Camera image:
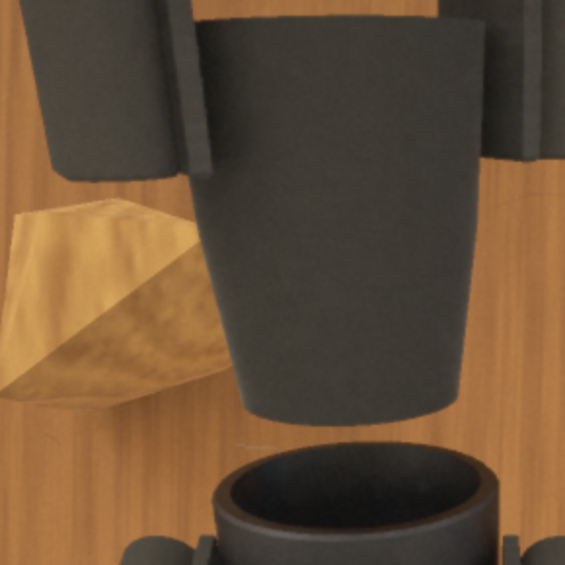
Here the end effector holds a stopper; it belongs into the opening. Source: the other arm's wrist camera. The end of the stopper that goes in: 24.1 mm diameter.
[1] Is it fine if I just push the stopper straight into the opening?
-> Yes. It's lined up and straight, so push it straight in.
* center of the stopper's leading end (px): [351, 396]
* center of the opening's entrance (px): [356, 482]
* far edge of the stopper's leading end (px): [349, 371]
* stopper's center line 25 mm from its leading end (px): [330, 91]
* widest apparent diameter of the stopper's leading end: 216 px
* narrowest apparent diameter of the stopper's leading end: 55 px
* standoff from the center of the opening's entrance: 8.5 mm
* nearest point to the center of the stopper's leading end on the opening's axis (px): [350, 395]
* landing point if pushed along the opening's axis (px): [357, 482]
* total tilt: 0.2 deg
